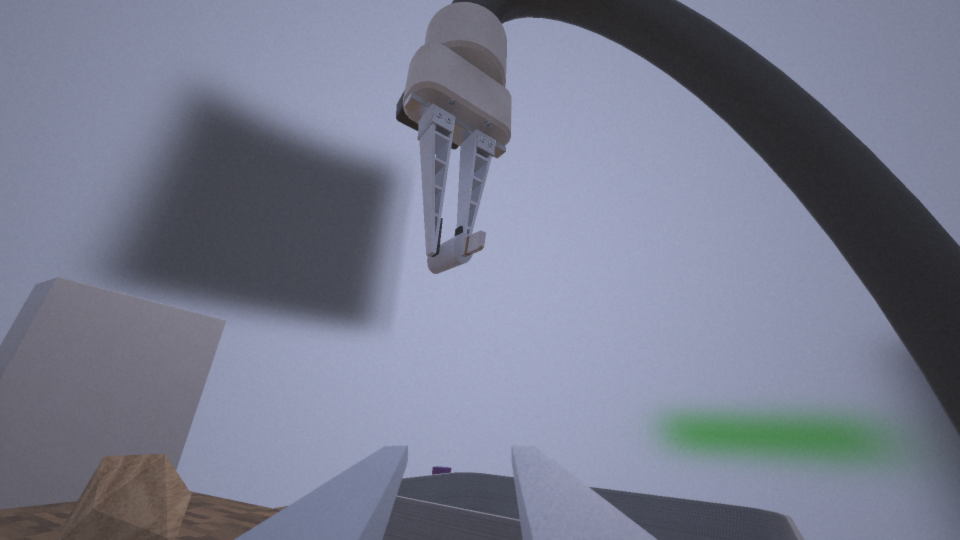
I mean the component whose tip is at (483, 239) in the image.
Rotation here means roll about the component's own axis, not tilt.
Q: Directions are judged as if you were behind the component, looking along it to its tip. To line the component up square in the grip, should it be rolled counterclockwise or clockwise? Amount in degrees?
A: Clockwise, 2°

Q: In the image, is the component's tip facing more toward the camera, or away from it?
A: Toward
